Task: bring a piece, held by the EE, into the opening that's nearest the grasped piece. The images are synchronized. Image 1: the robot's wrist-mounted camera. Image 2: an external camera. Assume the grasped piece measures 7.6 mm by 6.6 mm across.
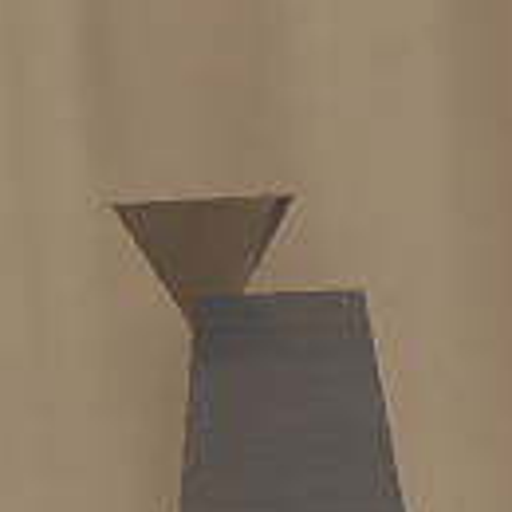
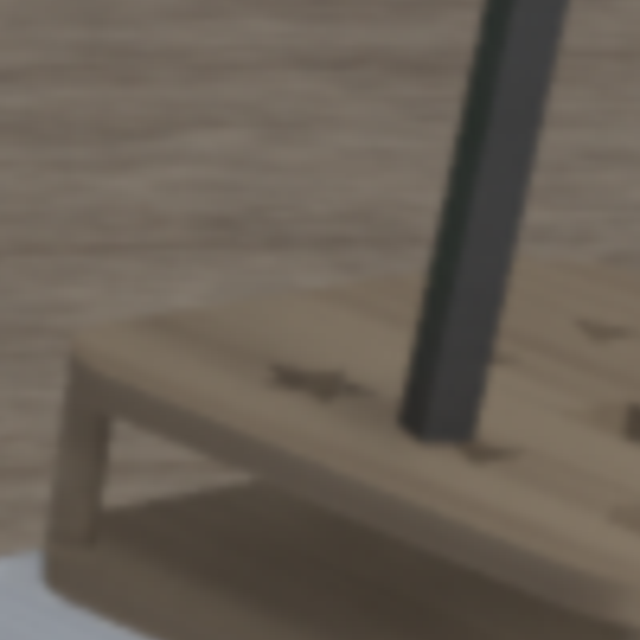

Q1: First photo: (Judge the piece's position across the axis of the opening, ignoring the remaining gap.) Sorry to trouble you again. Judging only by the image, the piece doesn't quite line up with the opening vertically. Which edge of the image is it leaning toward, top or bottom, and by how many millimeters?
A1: Bottom, 3.9 mm
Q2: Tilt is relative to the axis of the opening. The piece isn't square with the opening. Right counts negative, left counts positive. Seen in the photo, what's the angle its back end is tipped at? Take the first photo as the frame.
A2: 6°
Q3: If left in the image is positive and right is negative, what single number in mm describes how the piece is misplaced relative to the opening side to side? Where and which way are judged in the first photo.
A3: -3.3 mm
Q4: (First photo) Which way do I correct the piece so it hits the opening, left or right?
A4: left
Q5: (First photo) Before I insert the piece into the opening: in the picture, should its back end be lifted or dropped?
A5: Lifted
